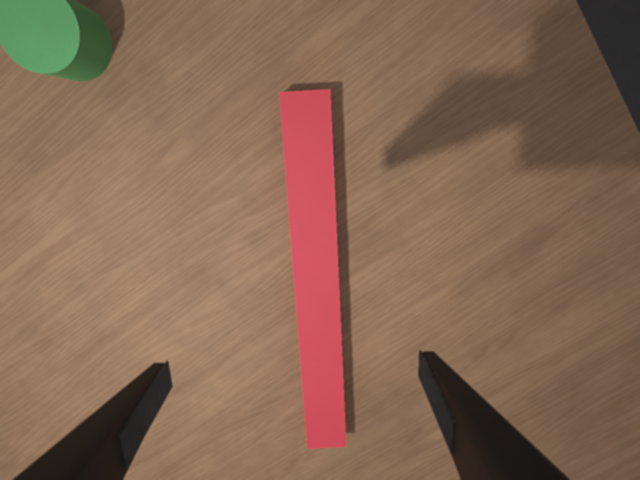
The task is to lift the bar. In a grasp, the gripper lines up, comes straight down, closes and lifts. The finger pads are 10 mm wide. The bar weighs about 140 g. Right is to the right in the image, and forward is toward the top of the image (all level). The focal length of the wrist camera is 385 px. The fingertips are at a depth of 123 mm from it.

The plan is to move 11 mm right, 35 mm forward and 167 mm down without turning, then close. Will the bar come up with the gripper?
Yes
